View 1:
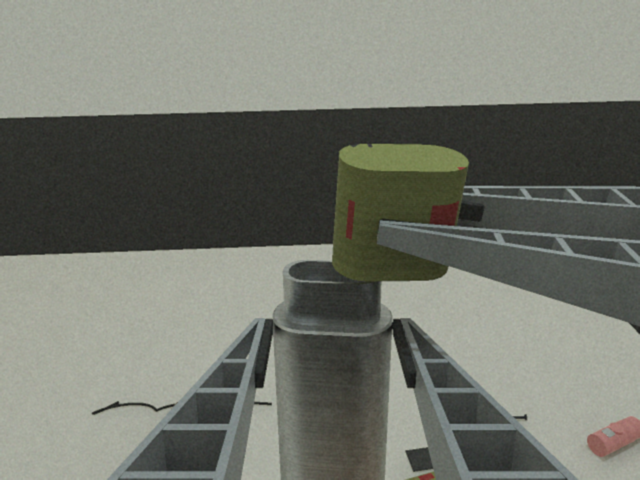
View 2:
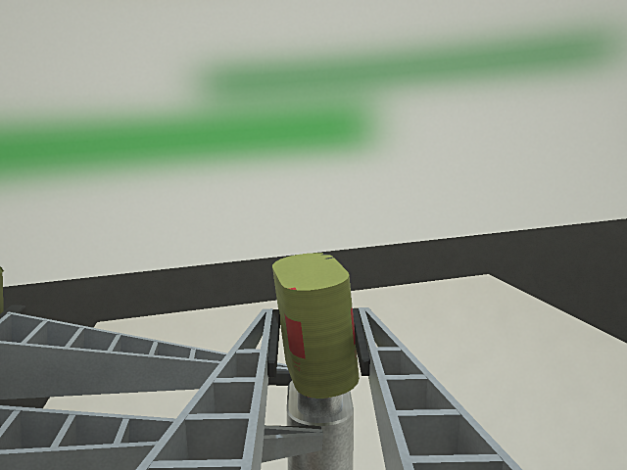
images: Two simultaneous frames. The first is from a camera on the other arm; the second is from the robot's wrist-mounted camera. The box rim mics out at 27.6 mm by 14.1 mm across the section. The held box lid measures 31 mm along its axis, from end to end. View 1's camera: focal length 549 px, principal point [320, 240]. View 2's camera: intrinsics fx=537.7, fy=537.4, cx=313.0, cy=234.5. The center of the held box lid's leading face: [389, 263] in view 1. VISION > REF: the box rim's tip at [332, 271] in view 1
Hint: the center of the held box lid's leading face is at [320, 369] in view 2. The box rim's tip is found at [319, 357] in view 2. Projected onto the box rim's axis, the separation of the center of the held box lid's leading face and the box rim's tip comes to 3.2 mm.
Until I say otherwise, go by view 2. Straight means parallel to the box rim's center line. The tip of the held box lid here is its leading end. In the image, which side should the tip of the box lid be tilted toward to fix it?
Left

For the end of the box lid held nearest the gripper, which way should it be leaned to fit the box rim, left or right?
right

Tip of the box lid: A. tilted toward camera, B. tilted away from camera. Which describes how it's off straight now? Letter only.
B

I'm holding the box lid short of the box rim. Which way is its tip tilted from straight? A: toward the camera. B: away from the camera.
B
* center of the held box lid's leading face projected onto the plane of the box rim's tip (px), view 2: [320, 379]

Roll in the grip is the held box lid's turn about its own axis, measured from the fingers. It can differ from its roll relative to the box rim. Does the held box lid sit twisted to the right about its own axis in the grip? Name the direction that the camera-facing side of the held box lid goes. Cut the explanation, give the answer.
yes

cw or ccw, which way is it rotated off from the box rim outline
ccw

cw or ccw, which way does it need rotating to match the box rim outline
cw
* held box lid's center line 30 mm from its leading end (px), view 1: [403, 159]

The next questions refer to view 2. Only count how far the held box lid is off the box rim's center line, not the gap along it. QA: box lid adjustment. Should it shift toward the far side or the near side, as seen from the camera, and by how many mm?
Far side, 15.7 mm

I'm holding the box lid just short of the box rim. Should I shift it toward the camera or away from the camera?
I should shift it away from the camera.
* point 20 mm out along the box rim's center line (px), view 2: [318, 297]
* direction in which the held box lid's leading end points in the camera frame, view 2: [0.11, 0.96, 0.26]
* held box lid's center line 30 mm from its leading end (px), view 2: [309, 272]
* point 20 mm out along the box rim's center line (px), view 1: [332, 203]
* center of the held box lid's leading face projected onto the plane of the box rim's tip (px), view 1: [389, 273]
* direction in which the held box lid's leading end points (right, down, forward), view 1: [-0.05, 0.87, 0.49]
